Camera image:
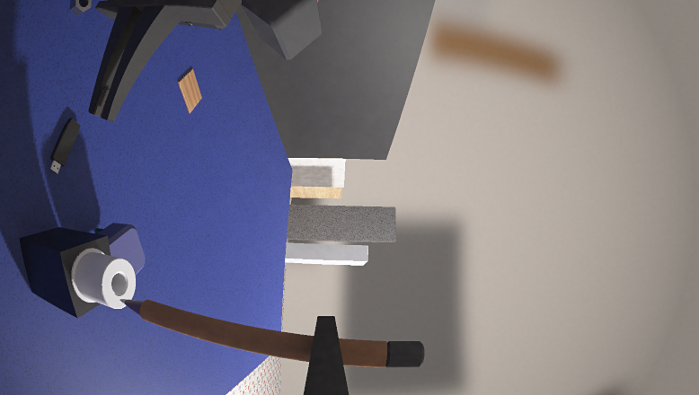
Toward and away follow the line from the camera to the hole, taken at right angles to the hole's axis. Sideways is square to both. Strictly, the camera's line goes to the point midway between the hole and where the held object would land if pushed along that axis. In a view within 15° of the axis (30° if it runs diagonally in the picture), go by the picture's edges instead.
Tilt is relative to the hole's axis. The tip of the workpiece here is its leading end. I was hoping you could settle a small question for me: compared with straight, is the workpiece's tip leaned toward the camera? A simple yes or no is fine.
No

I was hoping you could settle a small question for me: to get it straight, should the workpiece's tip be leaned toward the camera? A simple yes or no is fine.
Yes

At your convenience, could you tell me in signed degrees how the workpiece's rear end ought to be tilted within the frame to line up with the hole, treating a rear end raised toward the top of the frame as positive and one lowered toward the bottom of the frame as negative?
+3°

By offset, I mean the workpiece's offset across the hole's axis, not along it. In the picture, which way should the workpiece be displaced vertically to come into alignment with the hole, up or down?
Up

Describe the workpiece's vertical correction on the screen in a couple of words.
Move it up

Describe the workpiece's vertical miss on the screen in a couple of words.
Too far down

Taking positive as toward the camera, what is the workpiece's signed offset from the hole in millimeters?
+4.7 mm
